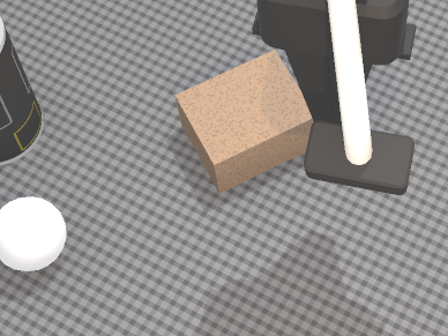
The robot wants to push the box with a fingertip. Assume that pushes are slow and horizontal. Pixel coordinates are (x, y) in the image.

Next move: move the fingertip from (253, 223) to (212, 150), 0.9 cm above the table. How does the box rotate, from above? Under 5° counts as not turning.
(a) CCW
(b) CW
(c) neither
b
